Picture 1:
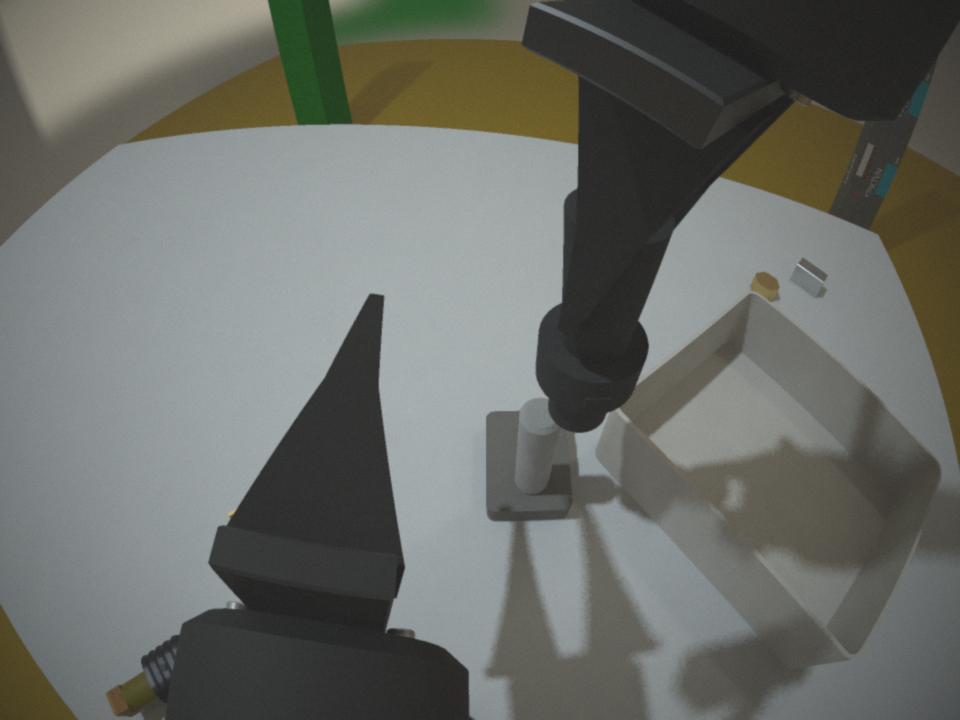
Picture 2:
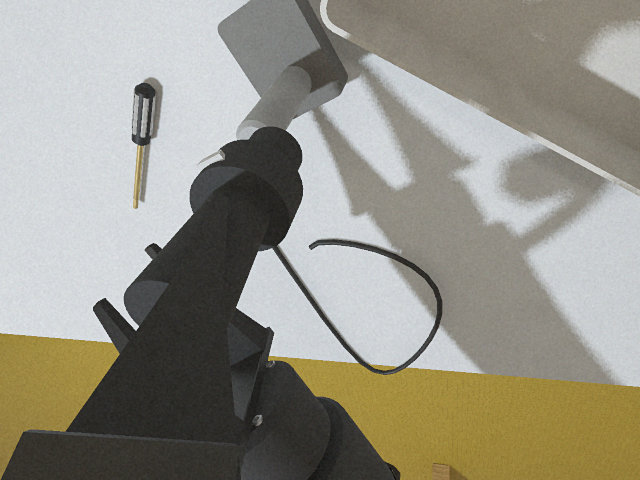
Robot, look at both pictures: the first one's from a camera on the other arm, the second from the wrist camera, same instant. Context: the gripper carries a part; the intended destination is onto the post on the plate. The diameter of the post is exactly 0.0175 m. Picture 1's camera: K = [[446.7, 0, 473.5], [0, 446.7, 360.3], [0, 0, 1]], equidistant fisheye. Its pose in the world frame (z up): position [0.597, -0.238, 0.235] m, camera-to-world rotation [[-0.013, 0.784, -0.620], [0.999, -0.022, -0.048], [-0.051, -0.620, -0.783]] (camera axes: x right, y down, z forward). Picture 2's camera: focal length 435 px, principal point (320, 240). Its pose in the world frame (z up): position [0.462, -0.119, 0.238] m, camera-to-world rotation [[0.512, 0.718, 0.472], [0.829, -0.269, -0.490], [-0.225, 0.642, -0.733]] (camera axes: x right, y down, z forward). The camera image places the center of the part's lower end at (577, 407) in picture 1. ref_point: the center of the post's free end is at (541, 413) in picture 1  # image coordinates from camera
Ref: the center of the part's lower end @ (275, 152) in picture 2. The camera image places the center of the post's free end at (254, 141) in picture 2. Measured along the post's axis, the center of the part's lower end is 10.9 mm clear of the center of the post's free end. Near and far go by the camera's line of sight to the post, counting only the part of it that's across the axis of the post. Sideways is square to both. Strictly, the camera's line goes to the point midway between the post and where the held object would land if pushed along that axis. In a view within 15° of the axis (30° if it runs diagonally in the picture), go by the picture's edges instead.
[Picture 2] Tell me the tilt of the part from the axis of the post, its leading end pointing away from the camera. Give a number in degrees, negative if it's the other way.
0

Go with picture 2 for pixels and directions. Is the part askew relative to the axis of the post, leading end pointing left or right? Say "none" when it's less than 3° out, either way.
none

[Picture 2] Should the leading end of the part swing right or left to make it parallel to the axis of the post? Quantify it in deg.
0°

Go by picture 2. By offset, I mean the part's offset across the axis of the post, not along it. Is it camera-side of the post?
Yes.

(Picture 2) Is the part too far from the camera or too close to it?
Too close to the camera, by 9.3 mm.
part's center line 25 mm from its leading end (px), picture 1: (587, 366)
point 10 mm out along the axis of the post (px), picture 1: (543, 399)
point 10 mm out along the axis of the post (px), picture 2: (245, 153)
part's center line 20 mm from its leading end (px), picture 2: (258, 179)
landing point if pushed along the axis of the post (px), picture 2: (283, 139)
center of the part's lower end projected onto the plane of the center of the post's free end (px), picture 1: (573, 422)

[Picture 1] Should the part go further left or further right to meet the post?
left

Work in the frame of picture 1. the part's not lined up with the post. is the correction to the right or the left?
to the left
